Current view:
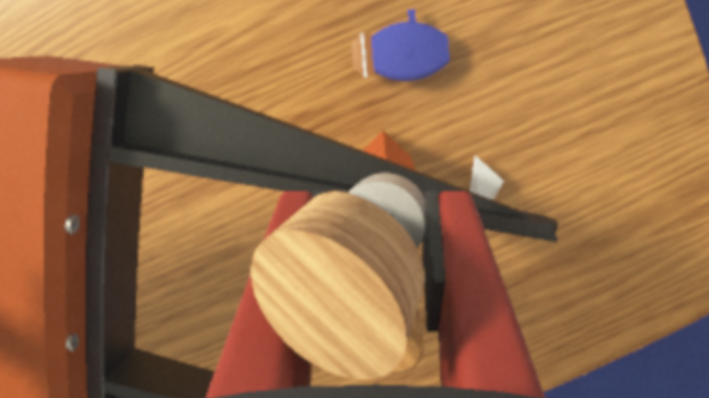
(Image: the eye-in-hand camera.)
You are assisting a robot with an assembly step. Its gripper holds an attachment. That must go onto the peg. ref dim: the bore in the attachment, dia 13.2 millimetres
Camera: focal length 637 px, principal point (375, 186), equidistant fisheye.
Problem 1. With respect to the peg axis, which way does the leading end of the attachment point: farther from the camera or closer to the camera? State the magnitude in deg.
1° farther

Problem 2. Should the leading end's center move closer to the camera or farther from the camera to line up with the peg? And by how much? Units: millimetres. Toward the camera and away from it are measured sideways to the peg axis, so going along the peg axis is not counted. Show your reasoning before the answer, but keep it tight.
Leading end at (386, 214), peg at (396, 352)
Gap along the axis ≈ 1.6 mm
Pushed straight on, it lands at (386, 212)
Its miss has a component of 140.5 px closer to the camera
Scale that way ≈ 4.21 px/mm
Offset = 140.5 / 4.21 = 33.4 mm
Answer: 33.4 mm farther

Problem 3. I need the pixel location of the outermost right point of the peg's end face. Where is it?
(419, 350)

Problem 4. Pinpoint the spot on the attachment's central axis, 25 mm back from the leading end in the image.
(364, 249)

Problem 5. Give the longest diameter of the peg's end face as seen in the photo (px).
45

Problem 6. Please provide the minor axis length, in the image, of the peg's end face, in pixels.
39

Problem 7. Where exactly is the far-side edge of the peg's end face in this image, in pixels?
(398, 371)

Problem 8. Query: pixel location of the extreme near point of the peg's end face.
(395, 332)

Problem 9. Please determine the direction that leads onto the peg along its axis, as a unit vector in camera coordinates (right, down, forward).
[0.00, -0.21, 0.98]

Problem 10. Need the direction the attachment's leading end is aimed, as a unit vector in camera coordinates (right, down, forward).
[0.17, -0.20, 0.96]

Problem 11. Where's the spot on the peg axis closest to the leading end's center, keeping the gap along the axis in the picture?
(397, 355)

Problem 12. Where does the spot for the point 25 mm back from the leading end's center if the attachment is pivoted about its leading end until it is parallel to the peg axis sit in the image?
(389, 251)
